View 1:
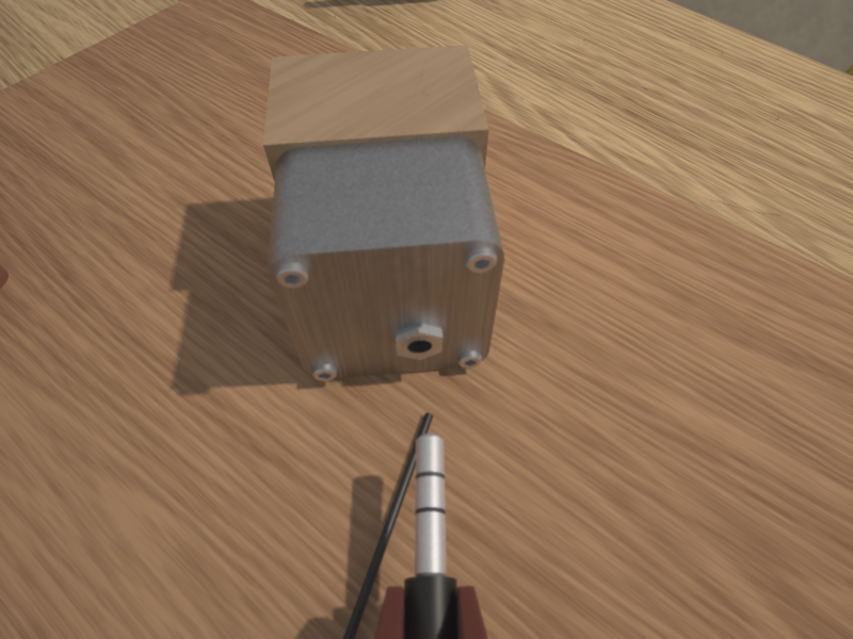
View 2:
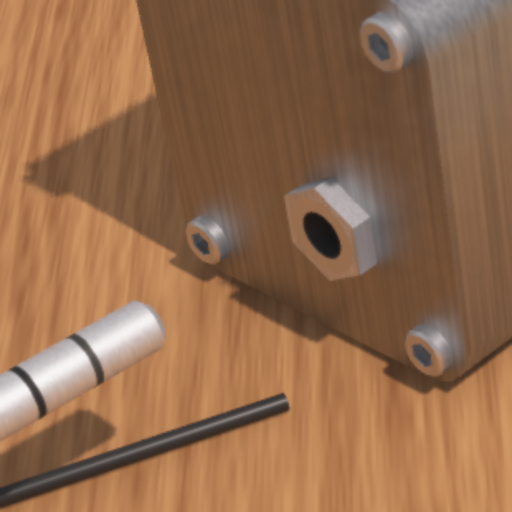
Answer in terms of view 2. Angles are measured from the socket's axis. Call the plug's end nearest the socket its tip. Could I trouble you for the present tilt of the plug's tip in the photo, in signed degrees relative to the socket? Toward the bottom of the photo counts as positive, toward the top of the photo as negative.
+3°

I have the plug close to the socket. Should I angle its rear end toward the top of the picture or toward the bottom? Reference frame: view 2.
Bottom

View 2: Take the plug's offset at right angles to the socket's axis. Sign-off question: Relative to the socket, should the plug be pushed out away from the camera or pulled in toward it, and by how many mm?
Out away from the camera, 2.0 mm

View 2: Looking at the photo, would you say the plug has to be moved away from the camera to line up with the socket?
Yes

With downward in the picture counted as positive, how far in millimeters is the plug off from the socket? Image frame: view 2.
-2.3 mm

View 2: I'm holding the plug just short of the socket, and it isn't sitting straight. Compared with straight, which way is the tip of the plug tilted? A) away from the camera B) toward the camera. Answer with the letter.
B

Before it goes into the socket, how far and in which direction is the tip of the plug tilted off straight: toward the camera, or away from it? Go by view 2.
5° toward the camera
